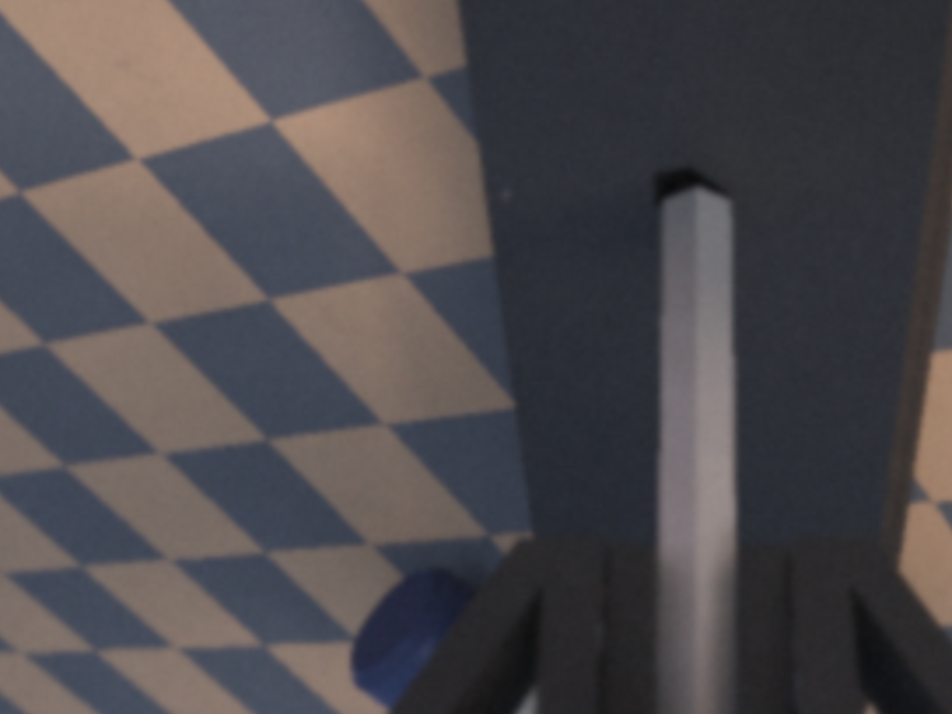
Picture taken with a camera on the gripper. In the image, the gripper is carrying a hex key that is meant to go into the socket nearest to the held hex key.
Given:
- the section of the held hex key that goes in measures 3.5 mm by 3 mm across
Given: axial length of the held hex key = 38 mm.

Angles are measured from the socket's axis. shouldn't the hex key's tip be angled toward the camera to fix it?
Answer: yes

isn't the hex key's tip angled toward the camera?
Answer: no

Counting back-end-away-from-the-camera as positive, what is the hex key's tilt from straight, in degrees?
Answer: -6 degrees

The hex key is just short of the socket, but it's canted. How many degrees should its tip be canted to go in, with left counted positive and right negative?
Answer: -19°

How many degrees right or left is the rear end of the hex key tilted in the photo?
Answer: 19° right.

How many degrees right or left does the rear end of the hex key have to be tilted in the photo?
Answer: 19° left.
